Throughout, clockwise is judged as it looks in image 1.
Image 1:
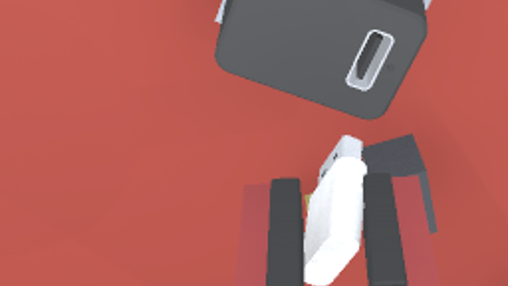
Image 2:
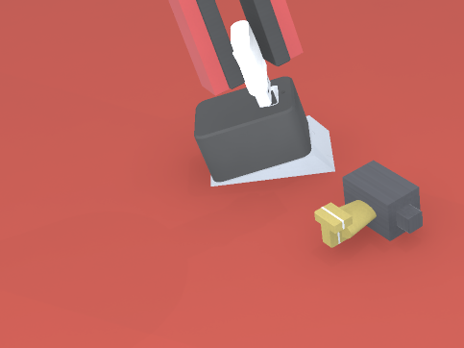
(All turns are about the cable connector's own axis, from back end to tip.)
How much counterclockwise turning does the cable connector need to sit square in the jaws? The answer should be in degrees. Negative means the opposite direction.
26.8

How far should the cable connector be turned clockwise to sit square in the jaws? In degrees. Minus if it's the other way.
-26.8

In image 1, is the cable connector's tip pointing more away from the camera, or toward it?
away
